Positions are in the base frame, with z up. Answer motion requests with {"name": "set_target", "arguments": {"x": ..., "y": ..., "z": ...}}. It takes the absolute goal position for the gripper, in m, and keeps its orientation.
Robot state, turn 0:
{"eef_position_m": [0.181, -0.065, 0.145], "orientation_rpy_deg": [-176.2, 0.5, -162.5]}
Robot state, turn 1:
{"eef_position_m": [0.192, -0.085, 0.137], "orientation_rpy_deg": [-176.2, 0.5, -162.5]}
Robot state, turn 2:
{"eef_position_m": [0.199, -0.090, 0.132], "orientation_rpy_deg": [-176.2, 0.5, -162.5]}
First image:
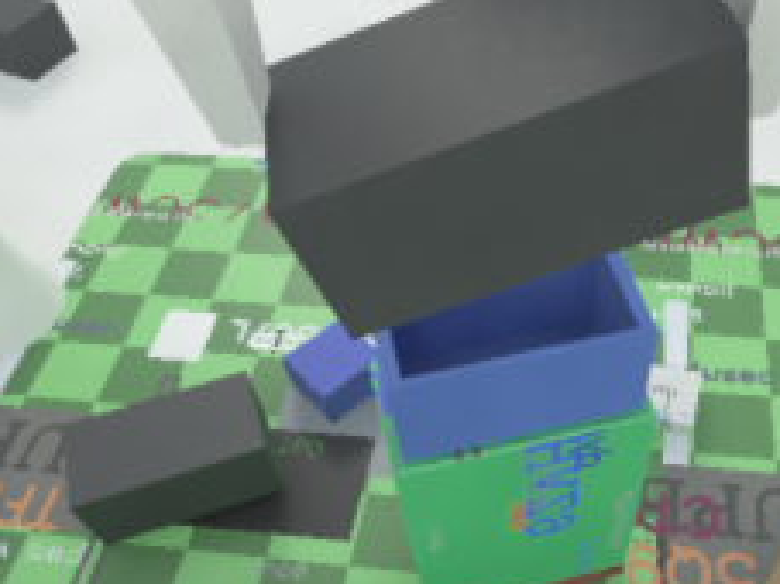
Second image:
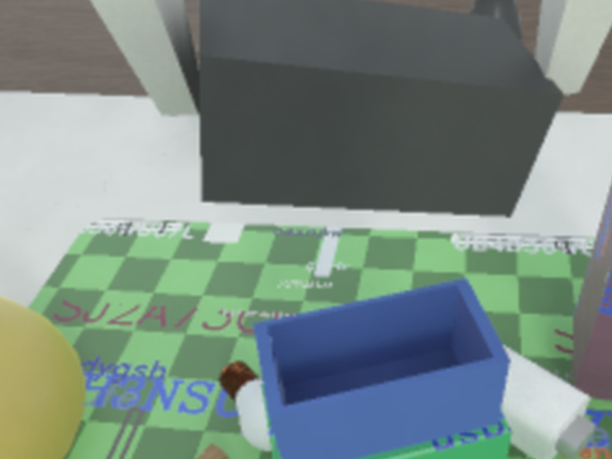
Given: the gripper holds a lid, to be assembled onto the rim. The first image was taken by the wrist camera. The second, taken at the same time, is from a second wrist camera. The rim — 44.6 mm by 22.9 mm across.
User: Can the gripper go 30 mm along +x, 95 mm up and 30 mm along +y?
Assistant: {"name": "set_target", "arguments": {"x": 0.229, "y": -0.060, "z": 0.227}}
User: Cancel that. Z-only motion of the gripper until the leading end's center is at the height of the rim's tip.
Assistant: {"name": "set_target", "arguments": {"x": 0.199, "y": -0.090, "z": 0.101}}
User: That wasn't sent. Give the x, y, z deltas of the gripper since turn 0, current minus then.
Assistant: [0.018, -0.025, -0.013]
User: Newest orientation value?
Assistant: [-176.2, 0.5, -162.5]
